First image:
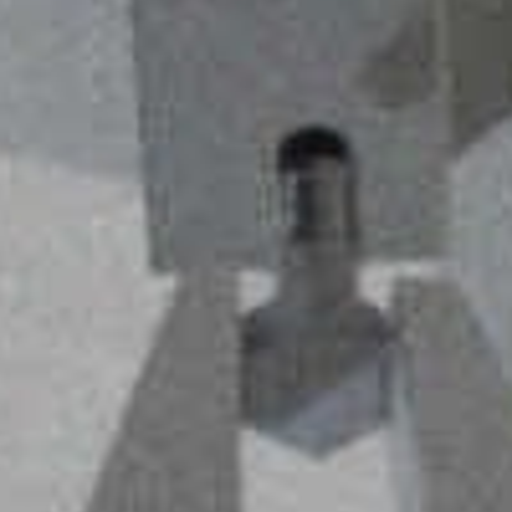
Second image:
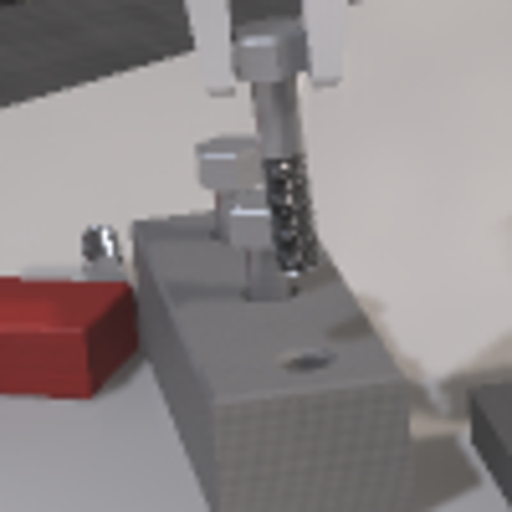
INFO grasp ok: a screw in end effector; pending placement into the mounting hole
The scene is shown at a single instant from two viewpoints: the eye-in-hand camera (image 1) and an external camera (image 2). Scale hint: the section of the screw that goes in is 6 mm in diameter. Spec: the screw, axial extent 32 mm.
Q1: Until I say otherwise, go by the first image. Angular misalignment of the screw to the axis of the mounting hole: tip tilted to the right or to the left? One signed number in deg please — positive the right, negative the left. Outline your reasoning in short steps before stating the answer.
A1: Tip at (321, 193)
30 mm back along its center line: (313, 375)
If it were straight, that would be at (338, 375)
The difference has a component of 25.0 px to the left
At about 16.2 px/mm, that's 25.0 / 16.2 = 1.5 mm
Its rear end leans asin(1.5 / 30) = 3° that way, so its tip points to the right
So: 3
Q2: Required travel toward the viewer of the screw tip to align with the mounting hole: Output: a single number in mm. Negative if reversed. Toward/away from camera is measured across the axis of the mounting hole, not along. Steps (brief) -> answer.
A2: The first image: tip at (321, 193), mounting hole at (313, 164)
The second image: tip at (297, 267), mounting hole at (305, 358)
Let g be the gap along the axis, d the offset away from the first image's camera, and s the offset to the right in the first image
s ≈ 0.4 mm
In the first image it looks 2.2 mm out along the axis: 0.37 g + 0.93 d = 2.2
In the second image it looks 11.7 mm out along the axis: 0.93 g - 0.36 d + 0.08 s = 11.7
Solving: g = 11.7 mm, d = -2.3 mm
So: -2.3
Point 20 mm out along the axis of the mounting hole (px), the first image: (322, 265)
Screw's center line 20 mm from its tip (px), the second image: (278, 119)
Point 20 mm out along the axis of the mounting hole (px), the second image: (294, 211)
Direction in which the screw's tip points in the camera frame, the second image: [0.14, 0.95, 0.27]
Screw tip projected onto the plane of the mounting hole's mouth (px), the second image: (304, 352)
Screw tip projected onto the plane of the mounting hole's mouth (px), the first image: (316, 138)
